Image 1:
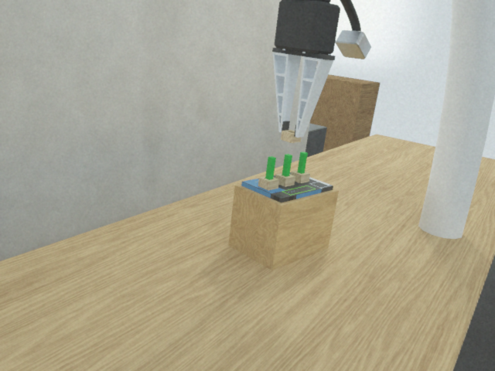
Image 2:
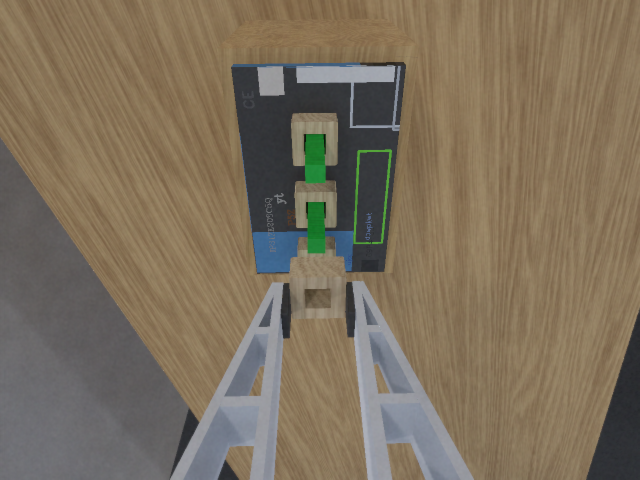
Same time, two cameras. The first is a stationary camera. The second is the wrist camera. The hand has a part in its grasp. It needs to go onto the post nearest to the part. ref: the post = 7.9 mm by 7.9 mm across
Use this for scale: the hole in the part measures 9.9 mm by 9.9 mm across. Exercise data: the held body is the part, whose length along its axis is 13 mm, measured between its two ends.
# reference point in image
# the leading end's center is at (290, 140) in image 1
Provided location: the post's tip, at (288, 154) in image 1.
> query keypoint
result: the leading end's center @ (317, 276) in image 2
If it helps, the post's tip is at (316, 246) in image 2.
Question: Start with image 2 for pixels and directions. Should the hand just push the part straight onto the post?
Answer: Yes. It's lined up and straight, so slide it straight on.
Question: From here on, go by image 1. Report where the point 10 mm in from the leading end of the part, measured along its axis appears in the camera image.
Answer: (291, 133)
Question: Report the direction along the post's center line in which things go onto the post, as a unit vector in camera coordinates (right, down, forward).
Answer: [-0.11, 0.94, 0.31]
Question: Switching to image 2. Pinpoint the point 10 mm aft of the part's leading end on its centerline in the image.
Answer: (317, 293)
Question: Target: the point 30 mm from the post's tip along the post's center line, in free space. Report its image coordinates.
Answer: (317, 292)
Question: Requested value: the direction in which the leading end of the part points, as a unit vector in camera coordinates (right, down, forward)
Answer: [-0.02, -0.57, 0.82]
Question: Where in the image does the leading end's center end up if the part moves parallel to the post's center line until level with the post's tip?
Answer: (317, 246)
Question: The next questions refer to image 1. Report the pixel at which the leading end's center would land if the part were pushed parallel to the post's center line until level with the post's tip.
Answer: (288, 154)
